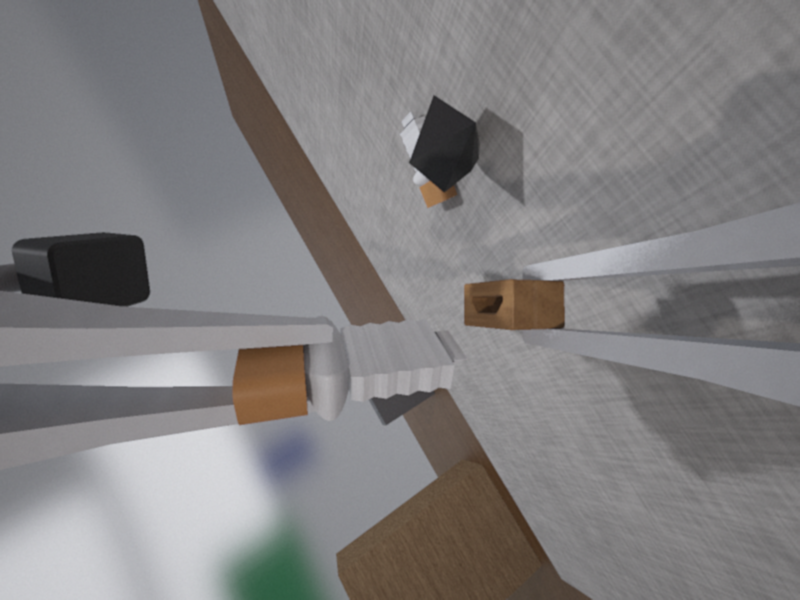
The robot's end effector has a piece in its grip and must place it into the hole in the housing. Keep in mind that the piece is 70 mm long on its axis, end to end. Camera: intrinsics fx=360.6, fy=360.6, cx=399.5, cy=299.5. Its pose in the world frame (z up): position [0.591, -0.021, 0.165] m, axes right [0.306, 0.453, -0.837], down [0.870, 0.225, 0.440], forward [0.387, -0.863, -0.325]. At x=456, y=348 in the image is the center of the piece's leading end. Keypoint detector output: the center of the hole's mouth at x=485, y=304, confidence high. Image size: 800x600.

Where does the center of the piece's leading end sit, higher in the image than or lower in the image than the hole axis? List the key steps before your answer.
Tip at x=456, y=348, hole at x=485, y=304
Gap along the axis ≈ 12.0 mm
Pushed straight in, it lands at x=485, y=347
Its miss has a component of 42.3 px down in the image
Scale that way ≈ 2.76 px/mm
Offset = 42.3 / 2.76 = 15.3 mm
Answer: Lower
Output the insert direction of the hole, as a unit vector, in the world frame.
[0.43, 0.10, -0.90]
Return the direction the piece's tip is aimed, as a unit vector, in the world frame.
[0.33, 0.20, -0.92]
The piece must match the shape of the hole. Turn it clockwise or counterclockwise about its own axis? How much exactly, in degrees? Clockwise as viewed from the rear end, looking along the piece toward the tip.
Counterclockwise, 29 degrees
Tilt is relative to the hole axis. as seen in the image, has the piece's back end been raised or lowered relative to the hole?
it's been lowered.
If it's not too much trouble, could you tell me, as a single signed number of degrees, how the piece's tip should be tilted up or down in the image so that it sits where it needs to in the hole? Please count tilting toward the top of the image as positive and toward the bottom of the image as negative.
-4°
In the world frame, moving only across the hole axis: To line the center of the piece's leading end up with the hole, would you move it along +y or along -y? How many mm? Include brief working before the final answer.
Move down in the image ≈ -15.3 mm, along [0.84, 0.30, 0.44]
Move farther from the camera ≈ -1.2 mm, along [0.32, -0.95, 0.04]
y: -15.3 × 0.3 + -1.2 × -0.95 = -3.4 mm
Answer: -y, 3.4 mm
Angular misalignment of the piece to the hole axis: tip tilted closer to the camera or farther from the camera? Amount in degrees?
Closer, 7 degrees
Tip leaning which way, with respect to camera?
Toward the camera.
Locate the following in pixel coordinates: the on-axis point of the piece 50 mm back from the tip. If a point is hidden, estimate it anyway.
x=310, y=365
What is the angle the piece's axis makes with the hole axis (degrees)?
8 degrees
